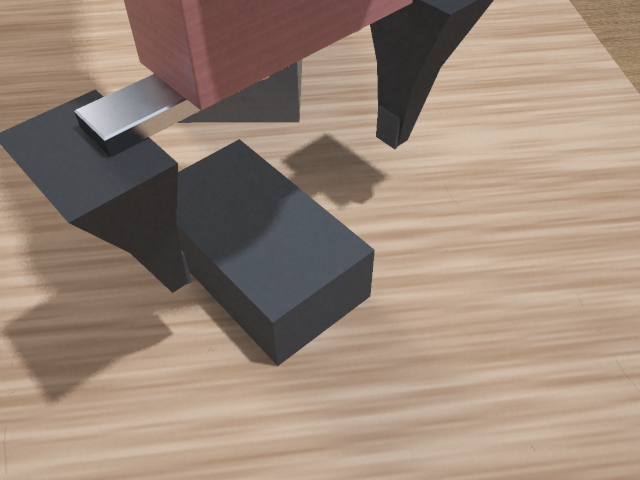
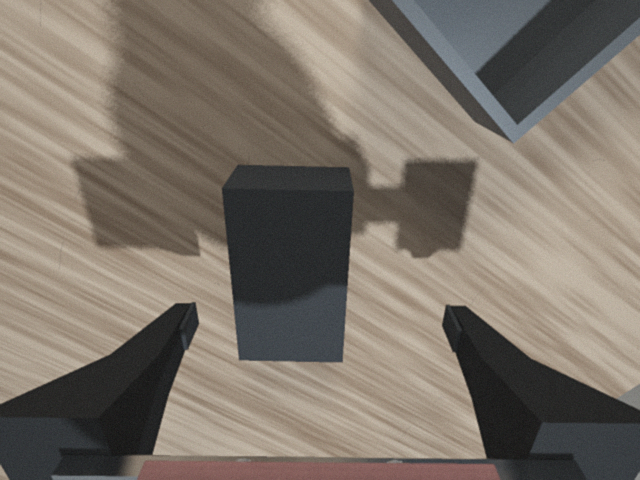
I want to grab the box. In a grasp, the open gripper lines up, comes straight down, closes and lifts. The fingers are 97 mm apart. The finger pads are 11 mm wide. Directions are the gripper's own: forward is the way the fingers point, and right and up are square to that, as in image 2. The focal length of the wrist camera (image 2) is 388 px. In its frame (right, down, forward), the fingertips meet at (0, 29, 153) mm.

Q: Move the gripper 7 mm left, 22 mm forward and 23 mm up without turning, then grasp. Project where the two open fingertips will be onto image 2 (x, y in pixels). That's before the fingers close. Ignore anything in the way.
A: (187, 236) and (419, 238)

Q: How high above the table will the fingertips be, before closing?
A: 14 mm

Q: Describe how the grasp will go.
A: It's held firmly, and lifts cleanly.
